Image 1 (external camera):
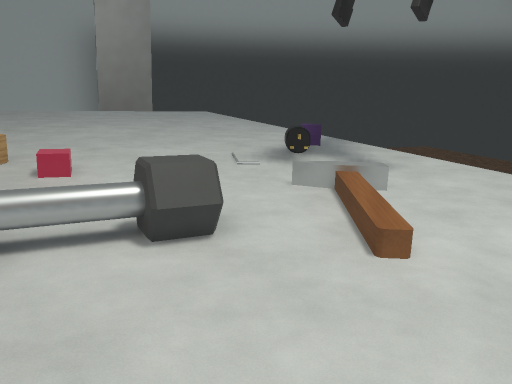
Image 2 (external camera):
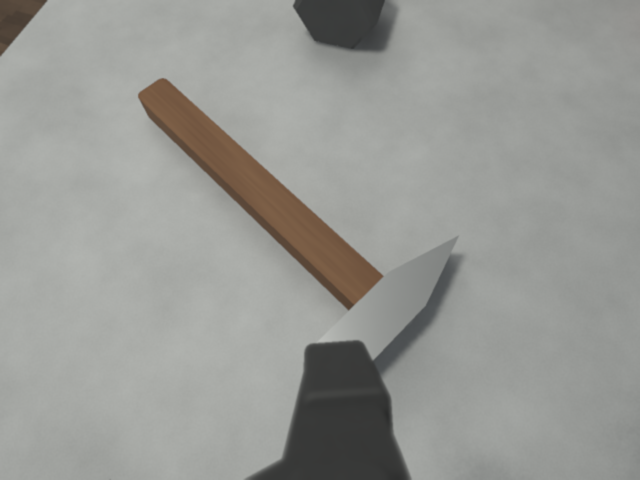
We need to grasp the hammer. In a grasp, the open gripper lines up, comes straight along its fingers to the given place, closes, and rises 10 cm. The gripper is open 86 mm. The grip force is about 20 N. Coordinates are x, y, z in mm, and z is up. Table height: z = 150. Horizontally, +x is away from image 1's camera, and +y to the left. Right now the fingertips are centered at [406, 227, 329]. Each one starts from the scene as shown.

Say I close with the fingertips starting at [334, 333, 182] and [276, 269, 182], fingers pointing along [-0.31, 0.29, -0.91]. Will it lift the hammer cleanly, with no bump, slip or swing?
No

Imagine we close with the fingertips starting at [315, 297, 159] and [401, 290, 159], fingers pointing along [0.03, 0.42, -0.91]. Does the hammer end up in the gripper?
Yes

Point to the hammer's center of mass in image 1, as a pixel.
[349, 177]

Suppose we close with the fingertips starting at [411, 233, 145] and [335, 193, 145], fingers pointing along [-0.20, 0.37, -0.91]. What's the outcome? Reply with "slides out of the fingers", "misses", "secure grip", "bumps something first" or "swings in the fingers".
bumps something first

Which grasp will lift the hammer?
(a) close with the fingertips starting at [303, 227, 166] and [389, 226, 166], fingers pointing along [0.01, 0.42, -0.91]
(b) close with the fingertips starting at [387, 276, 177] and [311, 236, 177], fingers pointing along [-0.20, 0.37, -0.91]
(a)

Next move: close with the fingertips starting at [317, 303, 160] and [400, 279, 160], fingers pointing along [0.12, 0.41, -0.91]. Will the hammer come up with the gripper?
Yes.

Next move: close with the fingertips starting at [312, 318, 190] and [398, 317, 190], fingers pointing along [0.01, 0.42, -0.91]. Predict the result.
The fingers miss it, and close on air.

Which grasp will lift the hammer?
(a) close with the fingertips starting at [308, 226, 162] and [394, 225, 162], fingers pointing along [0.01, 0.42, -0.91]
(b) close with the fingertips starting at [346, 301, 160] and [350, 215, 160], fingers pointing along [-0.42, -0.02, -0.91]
(a)

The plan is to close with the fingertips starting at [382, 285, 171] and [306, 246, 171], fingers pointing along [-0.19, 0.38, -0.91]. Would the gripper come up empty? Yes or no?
Yes
